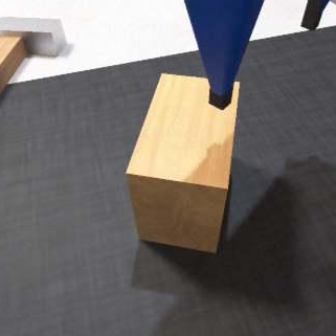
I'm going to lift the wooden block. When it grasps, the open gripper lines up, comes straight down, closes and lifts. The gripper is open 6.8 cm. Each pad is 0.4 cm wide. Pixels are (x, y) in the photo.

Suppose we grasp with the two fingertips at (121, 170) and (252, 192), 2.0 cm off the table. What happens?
It's held firmly, and lifts cleanly.
